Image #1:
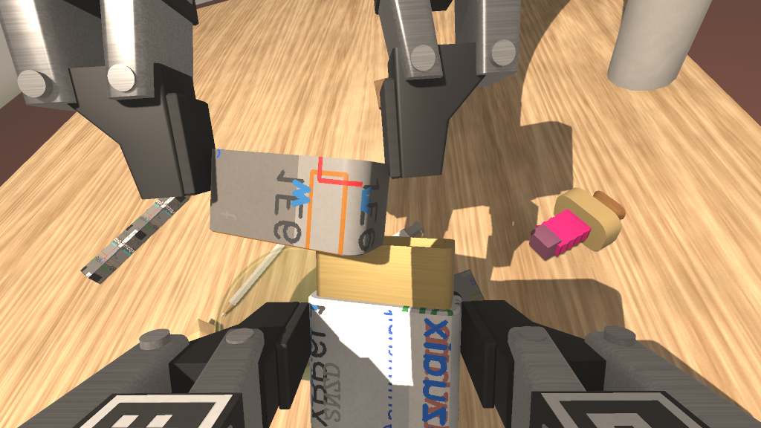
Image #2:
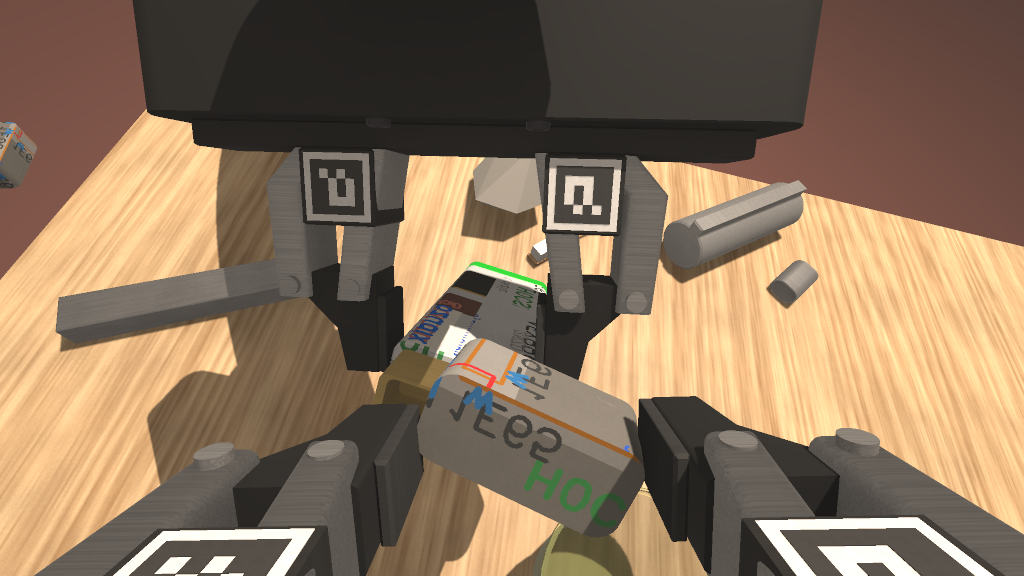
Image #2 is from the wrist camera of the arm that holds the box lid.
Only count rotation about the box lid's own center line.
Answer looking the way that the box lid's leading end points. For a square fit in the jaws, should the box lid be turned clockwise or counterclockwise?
counterclockwise
